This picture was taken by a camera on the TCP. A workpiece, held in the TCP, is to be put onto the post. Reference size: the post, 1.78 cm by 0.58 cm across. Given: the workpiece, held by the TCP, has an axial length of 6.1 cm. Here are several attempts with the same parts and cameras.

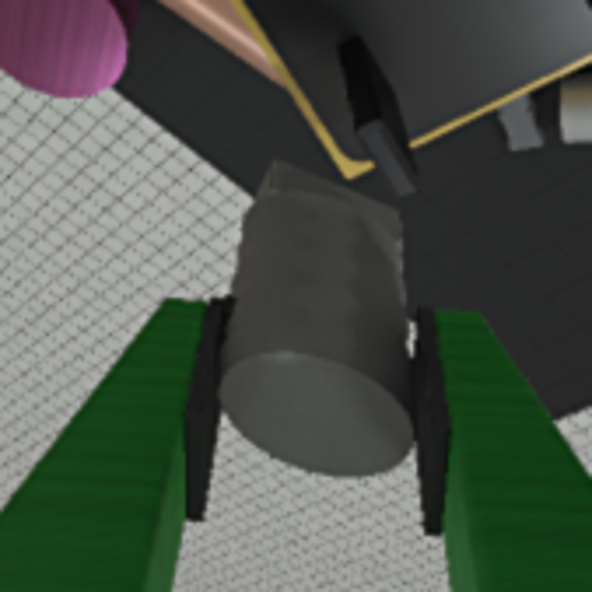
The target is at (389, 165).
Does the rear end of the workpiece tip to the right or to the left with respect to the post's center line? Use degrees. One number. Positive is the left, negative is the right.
4
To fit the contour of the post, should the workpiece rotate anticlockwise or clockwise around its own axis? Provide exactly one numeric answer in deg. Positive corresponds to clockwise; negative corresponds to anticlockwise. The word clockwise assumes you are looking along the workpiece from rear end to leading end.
37
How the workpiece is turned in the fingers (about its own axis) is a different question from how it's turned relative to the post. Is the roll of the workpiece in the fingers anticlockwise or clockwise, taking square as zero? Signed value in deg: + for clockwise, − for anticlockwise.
23
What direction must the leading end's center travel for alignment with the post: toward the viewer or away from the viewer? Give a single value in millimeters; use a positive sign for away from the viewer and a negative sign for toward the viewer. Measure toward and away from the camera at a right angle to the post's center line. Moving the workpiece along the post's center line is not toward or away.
-6.0
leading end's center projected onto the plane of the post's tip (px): (321, 204)
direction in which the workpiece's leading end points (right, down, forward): [0.09, -0.37, 0.92]
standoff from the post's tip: 2.8 mm

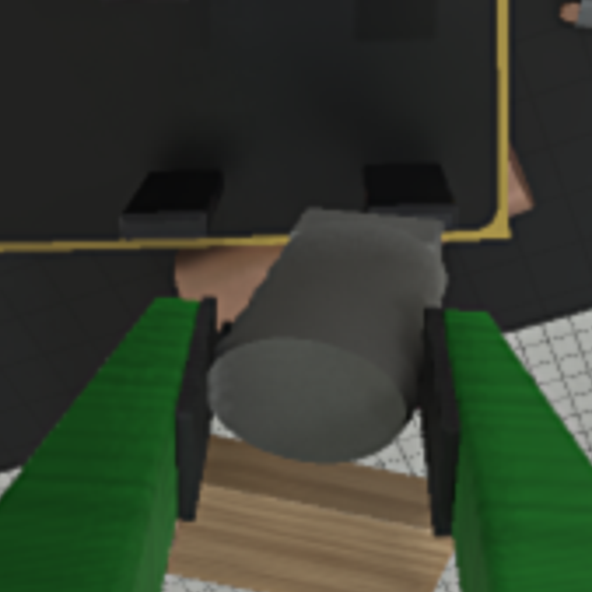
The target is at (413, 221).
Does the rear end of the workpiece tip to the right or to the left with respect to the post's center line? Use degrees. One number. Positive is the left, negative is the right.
10
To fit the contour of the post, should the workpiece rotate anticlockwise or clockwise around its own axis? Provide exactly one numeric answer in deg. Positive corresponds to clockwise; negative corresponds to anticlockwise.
-4
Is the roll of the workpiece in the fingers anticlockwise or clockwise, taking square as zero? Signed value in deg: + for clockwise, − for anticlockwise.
0
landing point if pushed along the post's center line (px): (369, 223)
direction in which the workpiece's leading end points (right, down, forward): [0.27, -0.24, 0.93]
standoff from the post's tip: 14.6 mm

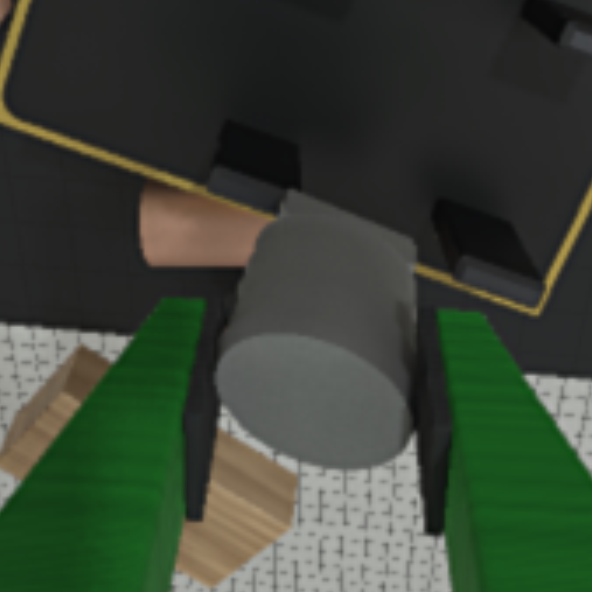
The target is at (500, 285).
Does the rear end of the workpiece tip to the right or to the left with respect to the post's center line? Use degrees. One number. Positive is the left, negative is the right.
5
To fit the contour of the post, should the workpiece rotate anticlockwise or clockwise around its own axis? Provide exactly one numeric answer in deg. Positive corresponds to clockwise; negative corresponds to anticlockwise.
-1
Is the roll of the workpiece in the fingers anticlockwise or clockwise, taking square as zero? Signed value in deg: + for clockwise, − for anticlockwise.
20
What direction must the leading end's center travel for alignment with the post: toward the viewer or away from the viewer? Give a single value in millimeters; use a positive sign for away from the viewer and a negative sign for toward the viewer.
18.4
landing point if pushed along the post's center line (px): (337, 236)
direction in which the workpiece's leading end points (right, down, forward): [0.15, -0.25, 0.96]
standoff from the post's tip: 3.9 mm

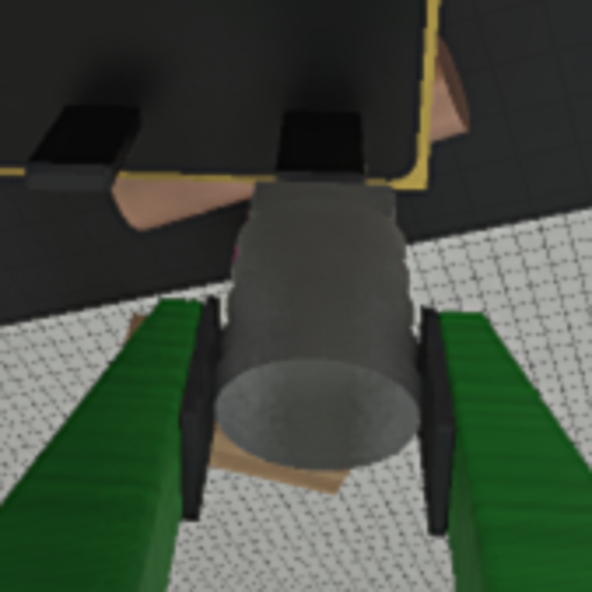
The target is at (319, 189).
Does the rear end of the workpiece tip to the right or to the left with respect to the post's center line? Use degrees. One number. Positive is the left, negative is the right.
0
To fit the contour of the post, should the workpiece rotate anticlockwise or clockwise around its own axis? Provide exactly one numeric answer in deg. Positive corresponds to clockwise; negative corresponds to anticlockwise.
0
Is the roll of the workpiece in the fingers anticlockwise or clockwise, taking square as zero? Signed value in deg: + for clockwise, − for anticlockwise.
0
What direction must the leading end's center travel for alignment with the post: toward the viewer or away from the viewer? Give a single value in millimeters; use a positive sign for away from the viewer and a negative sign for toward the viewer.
0.2
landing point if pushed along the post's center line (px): (322, 188)
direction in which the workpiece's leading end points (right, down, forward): [0.09, -0.37, 0.92]
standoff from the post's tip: 11.5 mm

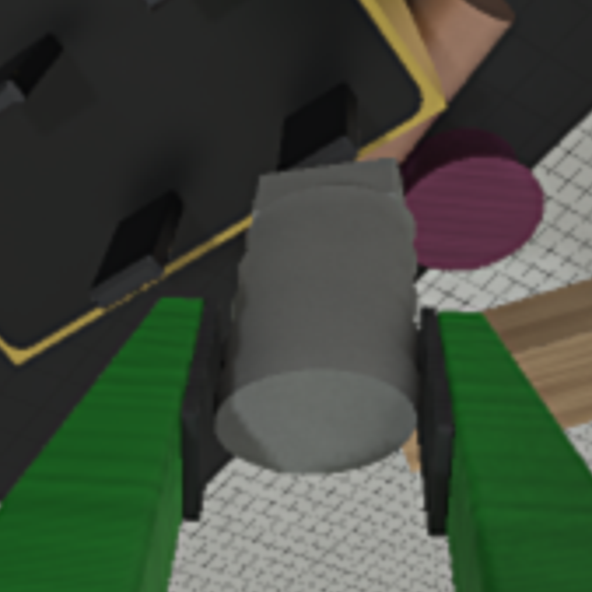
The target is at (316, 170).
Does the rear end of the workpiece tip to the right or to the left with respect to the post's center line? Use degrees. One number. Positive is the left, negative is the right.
2
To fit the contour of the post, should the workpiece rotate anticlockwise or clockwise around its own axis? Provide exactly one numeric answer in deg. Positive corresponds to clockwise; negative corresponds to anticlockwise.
-23
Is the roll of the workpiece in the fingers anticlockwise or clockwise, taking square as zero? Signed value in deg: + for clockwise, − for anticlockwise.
-12
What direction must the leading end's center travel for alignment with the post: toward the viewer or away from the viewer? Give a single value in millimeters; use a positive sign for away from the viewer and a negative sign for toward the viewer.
4.7
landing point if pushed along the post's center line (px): (333, 150)
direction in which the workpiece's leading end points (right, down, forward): [0.13, -0.44, 0.89]
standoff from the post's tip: 22.2 mm

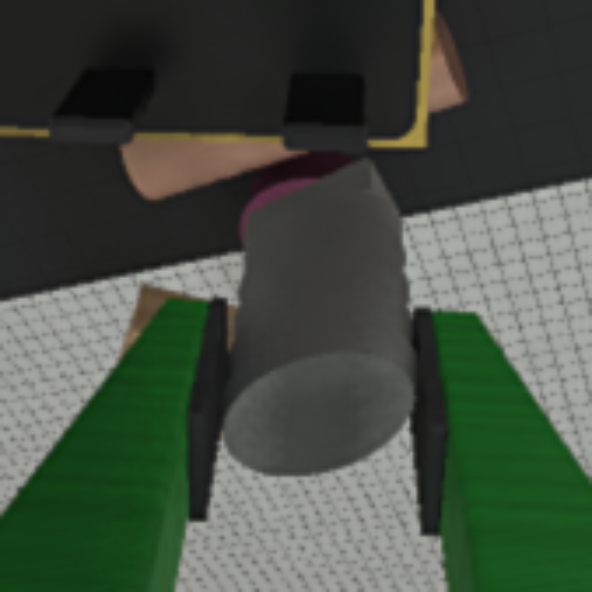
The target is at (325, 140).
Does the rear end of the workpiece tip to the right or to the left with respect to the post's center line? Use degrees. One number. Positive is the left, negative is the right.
0
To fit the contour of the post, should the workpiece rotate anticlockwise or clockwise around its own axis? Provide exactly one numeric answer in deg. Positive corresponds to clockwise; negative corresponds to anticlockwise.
29
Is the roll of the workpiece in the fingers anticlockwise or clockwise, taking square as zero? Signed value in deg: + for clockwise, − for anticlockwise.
-29
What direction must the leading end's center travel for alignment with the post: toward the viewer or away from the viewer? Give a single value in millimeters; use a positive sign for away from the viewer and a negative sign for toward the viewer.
-2.7
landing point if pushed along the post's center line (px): (324, 152)
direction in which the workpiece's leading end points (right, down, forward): [0.09, -0.37, 0.92]
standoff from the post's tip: 29.2 mm

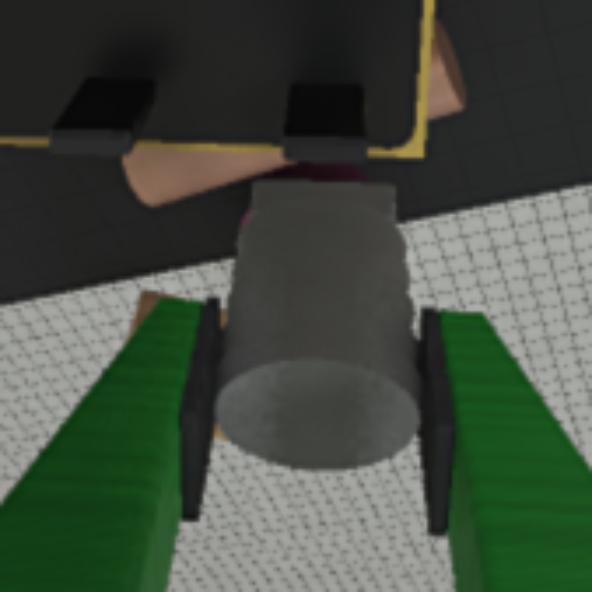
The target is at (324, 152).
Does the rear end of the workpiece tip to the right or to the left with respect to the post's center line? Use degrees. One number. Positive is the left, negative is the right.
0
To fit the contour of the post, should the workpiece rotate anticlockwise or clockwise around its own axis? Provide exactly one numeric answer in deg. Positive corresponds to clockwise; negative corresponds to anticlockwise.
0
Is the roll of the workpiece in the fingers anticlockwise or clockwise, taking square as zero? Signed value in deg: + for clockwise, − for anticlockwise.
0
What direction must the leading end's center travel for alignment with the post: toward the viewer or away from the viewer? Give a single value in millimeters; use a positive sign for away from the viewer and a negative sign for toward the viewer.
0.0
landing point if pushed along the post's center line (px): (324, 152)
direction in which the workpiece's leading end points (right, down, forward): [0.09, -0.37, 0.92]
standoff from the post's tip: 29.2 mm
